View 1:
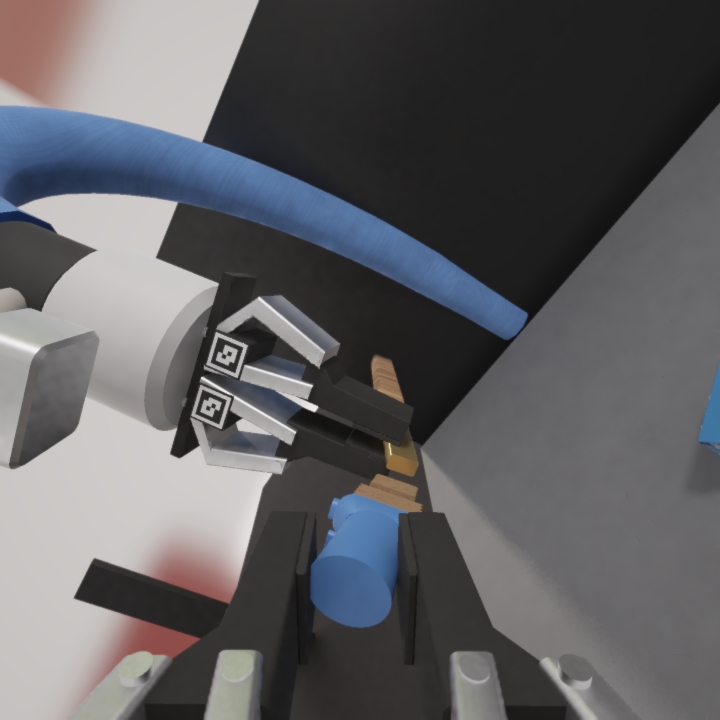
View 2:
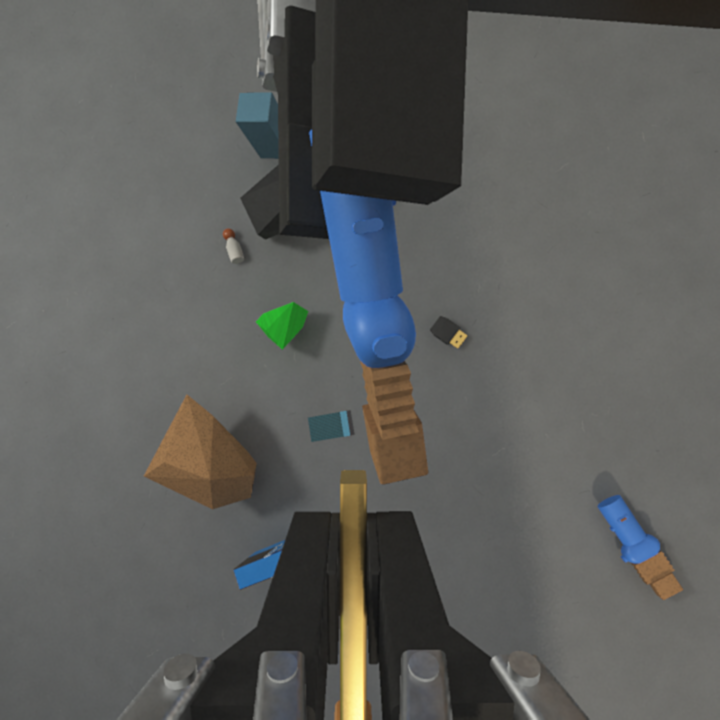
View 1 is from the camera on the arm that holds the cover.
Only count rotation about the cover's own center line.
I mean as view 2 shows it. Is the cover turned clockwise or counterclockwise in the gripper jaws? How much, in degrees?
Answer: clockwise, 16 degrees

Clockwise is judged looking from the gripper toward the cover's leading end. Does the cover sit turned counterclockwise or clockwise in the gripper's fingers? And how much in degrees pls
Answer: clockwise, 16 degrees

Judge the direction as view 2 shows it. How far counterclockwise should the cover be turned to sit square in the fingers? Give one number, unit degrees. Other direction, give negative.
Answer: 16

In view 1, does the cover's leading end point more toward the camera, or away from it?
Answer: away

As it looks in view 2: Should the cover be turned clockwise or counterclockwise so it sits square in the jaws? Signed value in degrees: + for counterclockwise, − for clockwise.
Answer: 16
